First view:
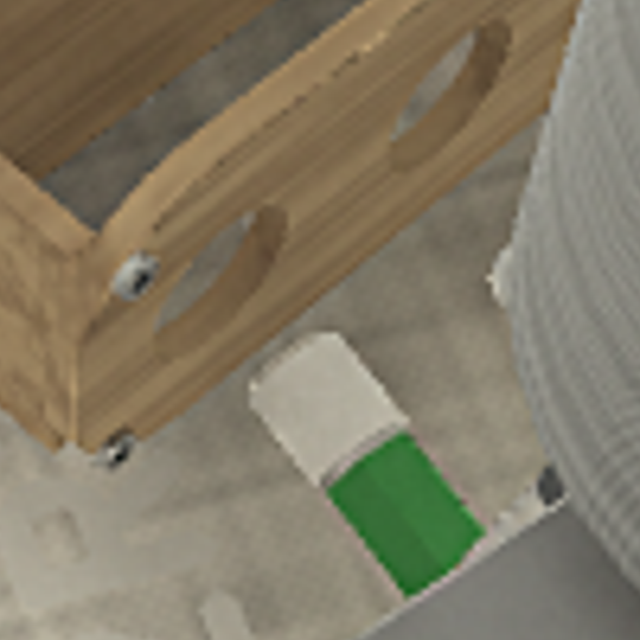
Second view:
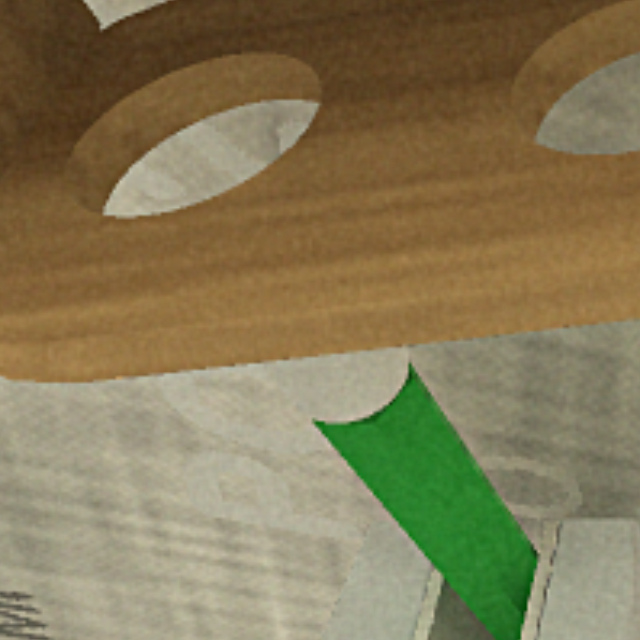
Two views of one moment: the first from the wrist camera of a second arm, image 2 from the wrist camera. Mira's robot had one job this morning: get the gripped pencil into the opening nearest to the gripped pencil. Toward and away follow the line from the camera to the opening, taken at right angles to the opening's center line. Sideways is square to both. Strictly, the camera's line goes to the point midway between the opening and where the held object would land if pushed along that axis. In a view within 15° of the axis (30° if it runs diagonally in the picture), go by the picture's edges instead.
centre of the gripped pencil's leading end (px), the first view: (288, 360)
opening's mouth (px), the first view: (220, 283)
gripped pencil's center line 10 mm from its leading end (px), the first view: (359, 451)
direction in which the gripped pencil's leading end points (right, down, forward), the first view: [-0.57, -0.78, 0.25]
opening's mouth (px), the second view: (227, 177)
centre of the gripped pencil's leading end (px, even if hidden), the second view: (285, 289)
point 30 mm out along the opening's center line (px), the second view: (438, 471)
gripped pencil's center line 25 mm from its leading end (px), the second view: (421, 468)
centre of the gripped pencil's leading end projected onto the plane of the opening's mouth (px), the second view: (206, 180)
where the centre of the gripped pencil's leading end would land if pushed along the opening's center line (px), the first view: (208, 292)
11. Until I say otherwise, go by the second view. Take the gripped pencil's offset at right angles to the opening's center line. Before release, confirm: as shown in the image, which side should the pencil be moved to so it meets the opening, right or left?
Right
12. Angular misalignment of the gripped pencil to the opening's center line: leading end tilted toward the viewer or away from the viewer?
toward
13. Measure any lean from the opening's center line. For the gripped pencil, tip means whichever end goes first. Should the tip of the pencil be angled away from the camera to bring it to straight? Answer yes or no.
yes
